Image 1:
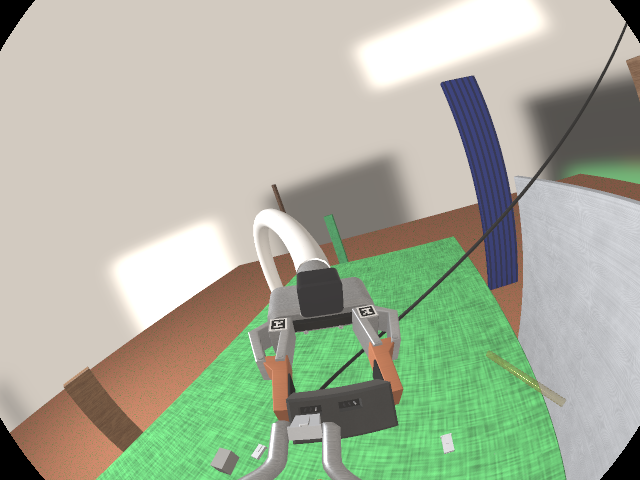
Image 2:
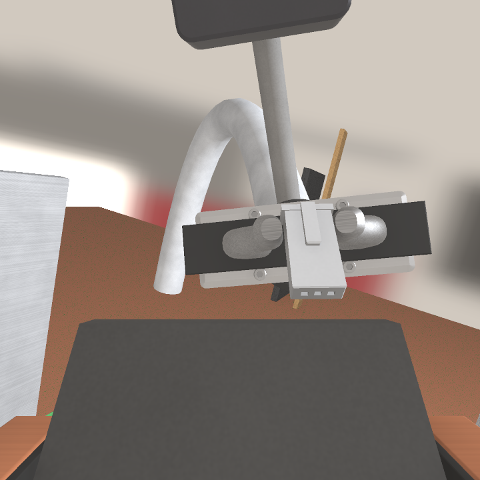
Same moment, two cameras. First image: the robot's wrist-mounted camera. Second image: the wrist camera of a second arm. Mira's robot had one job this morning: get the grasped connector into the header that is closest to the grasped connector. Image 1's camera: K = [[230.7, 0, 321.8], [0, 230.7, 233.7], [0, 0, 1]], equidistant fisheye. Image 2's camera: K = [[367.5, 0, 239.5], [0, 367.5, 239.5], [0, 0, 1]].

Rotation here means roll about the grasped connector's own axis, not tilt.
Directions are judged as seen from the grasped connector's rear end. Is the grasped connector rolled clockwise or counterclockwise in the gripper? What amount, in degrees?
7 degrees counterclockwise
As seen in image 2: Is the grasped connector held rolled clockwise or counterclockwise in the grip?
clockwise
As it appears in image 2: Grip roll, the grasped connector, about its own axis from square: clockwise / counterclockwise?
clockwise
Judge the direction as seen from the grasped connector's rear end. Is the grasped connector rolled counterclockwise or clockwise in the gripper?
counterclockwise
